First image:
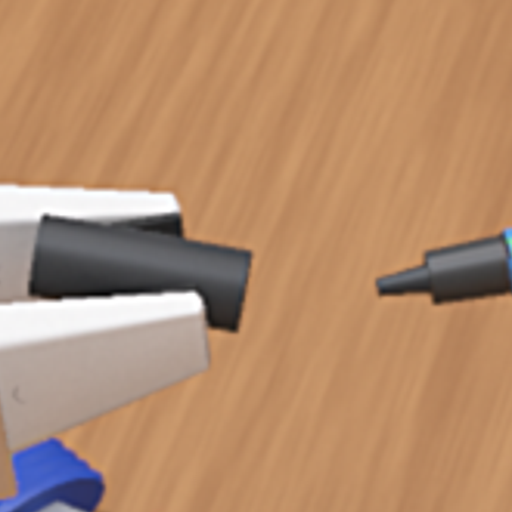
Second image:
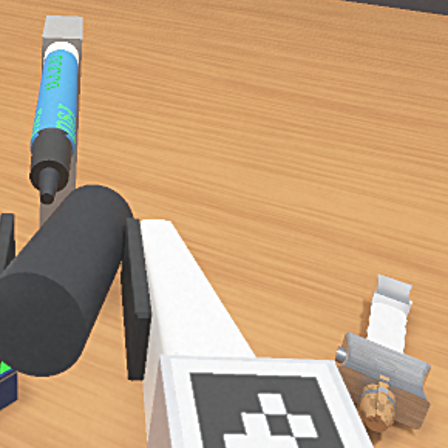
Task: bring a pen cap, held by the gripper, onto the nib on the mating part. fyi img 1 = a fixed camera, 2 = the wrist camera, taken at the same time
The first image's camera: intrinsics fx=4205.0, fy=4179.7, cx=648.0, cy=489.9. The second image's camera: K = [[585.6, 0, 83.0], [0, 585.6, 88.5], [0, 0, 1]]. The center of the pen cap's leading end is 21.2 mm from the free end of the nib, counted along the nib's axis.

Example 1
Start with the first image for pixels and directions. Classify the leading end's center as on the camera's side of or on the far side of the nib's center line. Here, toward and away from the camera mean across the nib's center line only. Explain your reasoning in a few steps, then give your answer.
The first image: leading end at (245, 292), nib at (377, 287)
The second image: leading end at (96, 221), nib at (46, 199)
Let g be the gap along the axis, d the offset away from the first image's camera, and s the offset downward in the first image
s ≈ -3.0 mm
In the first image it looks 20.1 mm out along the axis: 1.0 g + 0.08 d = 20.1
In the second image it looks 8.8 mm across the axis (right is positive): -0.75 d + 0.66 s = 8.8
Solving: g = 21.2 mm, d = -14.4 mm
So: Camera's side
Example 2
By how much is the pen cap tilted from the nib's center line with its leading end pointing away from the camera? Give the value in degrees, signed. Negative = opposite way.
-3
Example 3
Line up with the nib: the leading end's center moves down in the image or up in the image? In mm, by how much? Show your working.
Leading end at (245, 292), nib at (377, 287)
Gap along the axis ≈ 21.2 mm
Pushed straight on, it lands at (380, 267)
Its miss has a component of 19.2 px up in the image
Scale that way ≈ 6.34 px/mm
Offset = 19.2 / 6.34 = 3.0 mm
So: 3.0 mm down
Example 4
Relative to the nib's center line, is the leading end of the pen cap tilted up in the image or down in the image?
Down
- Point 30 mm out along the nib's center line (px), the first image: (190, 322)
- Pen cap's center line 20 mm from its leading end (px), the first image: (117, 269)
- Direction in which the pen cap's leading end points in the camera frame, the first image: [0.98, 0.18, 0.09]
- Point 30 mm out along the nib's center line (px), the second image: (35, 307)
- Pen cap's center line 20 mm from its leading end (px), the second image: (62, 275)
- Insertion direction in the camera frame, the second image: [0.01, -0.42, 0.91]
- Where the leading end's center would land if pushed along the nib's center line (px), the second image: (94, 155)
